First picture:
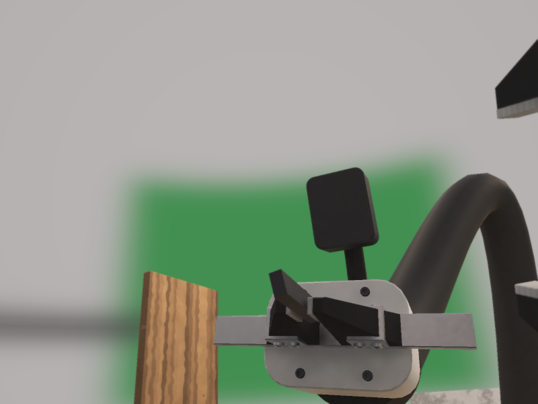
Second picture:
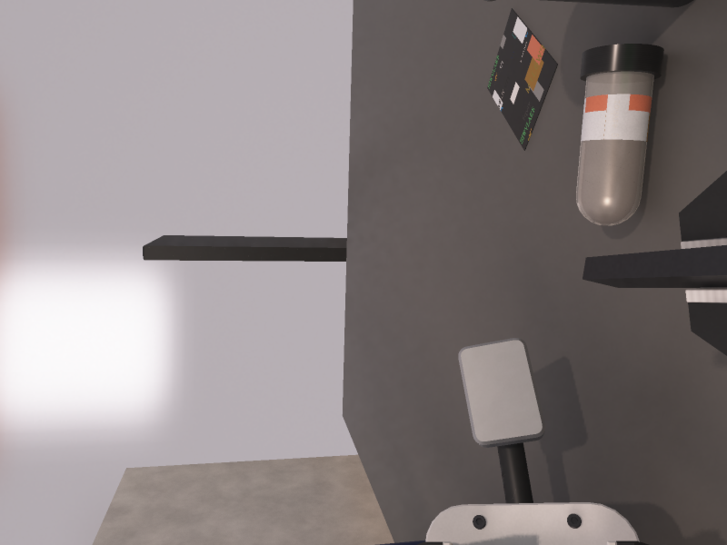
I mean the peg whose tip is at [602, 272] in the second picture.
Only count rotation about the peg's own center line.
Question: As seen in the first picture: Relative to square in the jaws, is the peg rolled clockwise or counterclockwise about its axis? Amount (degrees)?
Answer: Counterclockwise, 18 degrees
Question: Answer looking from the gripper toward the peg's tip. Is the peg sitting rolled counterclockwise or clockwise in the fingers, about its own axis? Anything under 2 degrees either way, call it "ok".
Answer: Clockwise
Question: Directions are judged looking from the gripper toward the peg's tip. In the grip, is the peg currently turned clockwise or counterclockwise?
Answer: Clockwise
